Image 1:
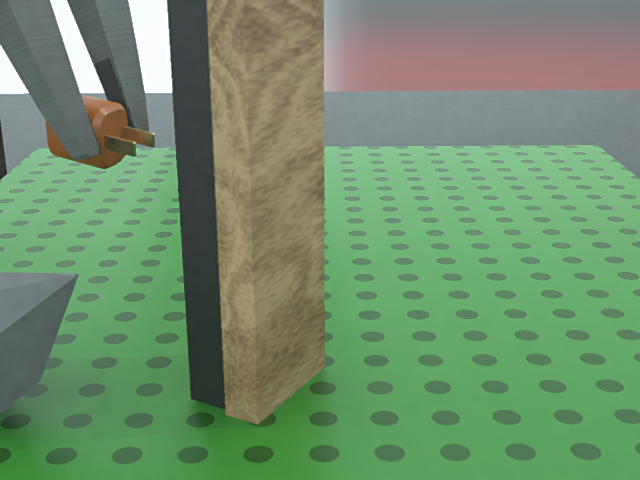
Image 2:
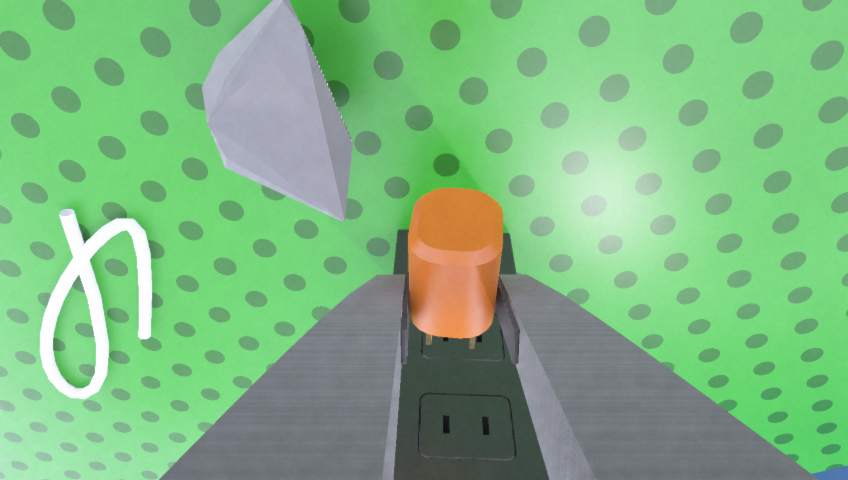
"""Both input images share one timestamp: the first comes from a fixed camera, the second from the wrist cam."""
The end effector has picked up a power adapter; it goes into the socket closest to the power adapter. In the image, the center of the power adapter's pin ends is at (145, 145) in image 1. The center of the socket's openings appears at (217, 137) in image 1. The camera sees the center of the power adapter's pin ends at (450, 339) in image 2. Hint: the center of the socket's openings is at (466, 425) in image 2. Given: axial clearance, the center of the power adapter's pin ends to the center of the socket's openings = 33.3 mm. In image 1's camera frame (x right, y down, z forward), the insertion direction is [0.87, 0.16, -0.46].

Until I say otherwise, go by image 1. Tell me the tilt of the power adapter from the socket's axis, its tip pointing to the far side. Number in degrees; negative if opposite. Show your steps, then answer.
Tip at (145, 145)
20 mm back along its center line: (108, 135)
If it were straight, that would be at (109, 139)
The difference has a component of 1.6 px to the near side
At about 1.58 px/mm, that's 1.6 / 1.58 = 1.0 mm
Its back end leans asin(1.0 / 20) = 3° that way, so its tip points to the far side
Final answer: 3
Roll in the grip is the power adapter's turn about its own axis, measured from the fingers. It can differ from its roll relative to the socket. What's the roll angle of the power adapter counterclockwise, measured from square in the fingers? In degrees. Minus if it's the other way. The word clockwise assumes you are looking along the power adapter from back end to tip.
-7
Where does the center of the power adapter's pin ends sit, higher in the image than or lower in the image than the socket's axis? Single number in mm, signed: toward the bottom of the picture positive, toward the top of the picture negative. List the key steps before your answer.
Tip at (145, 145), socket at (217, 137)
Gap along the axis ≈ 33.3 mm
Pushed straight in, it lands at (208, 154)
Its miss has a component of 18.5 px toward the bottom of the picture
Scale that way ≈ 2.45 px/mm
Offset = 18.5 / 2.45 = 7.6 mm
Final answer: 7.6
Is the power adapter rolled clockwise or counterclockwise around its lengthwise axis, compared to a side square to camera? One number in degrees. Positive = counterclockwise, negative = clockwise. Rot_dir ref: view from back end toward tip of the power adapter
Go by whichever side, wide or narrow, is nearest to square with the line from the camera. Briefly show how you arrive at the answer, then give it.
Across its tip, its midline runs from (144, 138) to (145, 151)
Square to the camera, that would run from (146, 137) to (143, 152)
So it's rolled about 27° clockwise
Final answer: -27
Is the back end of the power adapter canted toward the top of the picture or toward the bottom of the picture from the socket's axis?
up
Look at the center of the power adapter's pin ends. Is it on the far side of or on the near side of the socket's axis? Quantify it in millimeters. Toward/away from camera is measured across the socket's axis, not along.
4.7 mm to the near side
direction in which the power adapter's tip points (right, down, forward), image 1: [0.88, 0.25, -0.41]
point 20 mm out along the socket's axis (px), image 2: (470, 384)
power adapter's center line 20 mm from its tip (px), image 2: (453, 293)
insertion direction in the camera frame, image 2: [-0.03, 0.80, 0.60]
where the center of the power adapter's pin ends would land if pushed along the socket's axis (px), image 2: (445, 409)
